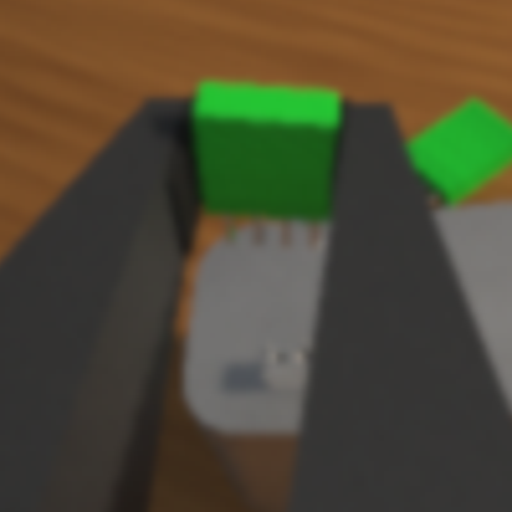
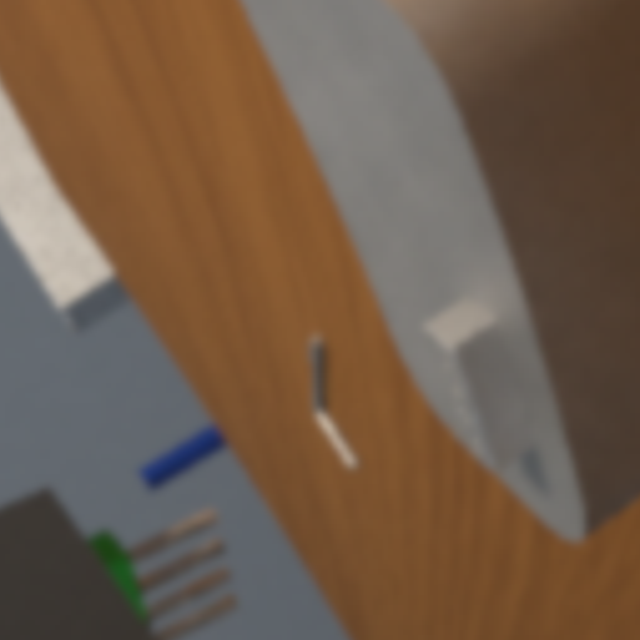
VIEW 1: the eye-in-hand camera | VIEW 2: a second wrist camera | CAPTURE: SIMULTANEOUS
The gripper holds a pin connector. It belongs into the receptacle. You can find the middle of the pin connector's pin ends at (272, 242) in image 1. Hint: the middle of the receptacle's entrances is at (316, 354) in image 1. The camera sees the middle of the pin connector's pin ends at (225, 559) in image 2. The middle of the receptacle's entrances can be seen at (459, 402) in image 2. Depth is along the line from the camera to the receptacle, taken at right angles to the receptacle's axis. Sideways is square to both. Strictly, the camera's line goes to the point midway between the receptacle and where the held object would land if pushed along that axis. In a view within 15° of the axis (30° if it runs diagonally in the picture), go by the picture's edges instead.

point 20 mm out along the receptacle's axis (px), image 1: (286, 269)
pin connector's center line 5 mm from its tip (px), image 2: (177, 584)
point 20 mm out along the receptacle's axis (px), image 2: (277, 521)
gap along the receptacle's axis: 25.6 mm
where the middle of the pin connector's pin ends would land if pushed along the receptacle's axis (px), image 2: (461, 407)
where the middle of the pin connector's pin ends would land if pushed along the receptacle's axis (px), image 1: (311, 353)

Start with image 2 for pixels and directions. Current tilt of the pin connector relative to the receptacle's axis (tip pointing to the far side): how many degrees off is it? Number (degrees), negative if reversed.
13

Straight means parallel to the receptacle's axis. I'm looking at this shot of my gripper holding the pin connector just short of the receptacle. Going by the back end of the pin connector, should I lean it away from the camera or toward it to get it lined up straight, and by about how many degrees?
Away from the camera, 13°
